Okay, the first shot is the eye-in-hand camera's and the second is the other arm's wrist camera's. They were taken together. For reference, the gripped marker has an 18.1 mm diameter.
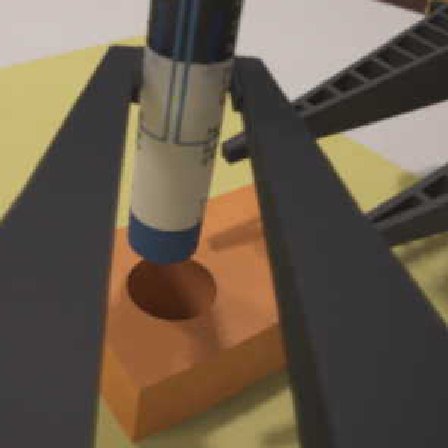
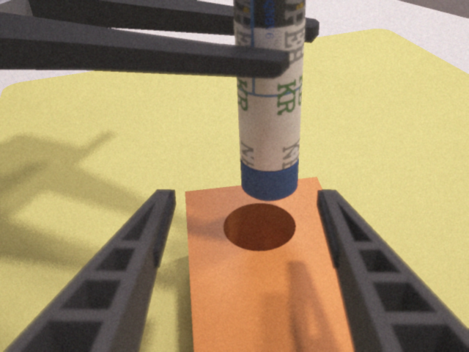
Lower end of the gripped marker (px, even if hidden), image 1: [162, 241]
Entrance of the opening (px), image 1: [171, 285]
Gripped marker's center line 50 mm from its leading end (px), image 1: [188, 62]
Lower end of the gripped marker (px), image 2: [269, 185]
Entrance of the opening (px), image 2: [259, 225]
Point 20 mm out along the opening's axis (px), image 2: [258, 176]
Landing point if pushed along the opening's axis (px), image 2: [269, 220]
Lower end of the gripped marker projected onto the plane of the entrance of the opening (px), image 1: [157, 278]
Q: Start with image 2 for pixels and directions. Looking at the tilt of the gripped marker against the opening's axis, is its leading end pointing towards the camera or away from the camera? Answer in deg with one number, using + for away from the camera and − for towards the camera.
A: 1
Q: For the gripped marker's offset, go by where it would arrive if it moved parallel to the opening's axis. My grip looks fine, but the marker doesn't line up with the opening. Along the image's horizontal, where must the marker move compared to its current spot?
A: To the left of it.
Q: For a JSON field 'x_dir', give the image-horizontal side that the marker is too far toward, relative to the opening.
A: right
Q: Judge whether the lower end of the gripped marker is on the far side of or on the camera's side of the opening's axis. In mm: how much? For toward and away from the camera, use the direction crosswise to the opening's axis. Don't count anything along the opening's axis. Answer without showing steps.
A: Far side, 2.7 mm
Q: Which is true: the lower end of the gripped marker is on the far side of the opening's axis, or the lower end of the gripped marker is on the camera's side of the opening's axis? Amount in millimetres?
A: Far side, 2.7 mm
